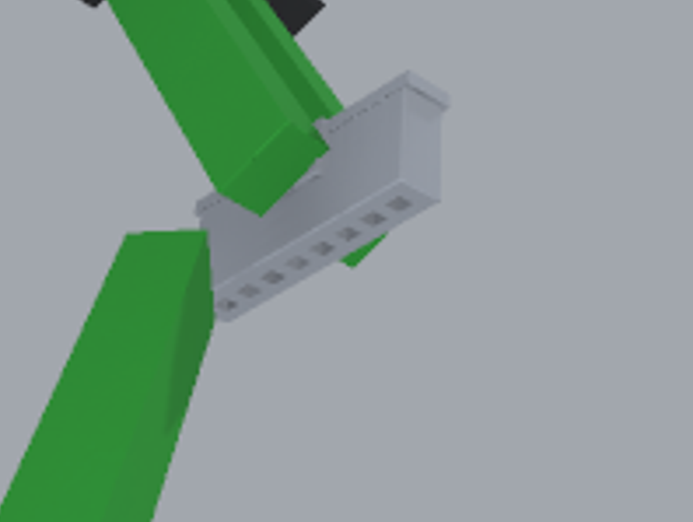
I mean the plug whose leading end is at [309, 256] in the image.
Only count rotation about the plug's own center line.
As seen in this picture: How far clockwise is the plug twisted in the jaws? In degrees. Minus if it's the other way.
-11
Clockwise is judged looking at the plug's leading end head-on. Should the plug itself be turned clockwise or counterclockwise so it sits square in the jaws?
Clockwise
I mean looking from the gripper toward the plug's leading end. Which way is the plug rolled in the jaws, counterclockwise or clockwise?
Clockwise
